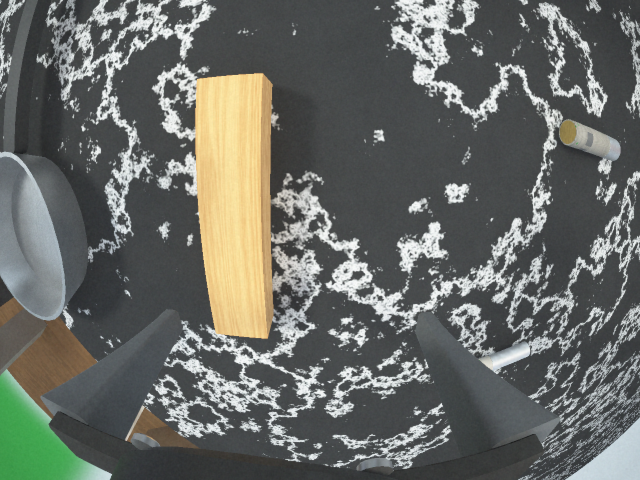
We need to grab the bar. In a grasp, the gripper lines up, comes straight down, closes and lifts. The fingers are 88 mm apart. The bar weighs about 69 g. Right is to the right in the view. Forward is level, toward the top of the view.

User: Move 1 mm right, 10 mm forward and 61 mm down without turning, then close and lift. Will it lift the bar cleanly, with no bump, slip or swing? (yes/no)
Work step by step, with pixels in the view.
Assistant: Open fingertips: (226, 241) and (387, 240)
Their height above the table: 13 mm
Way in: a finger hits the bar at (217, 242).
Answer: no
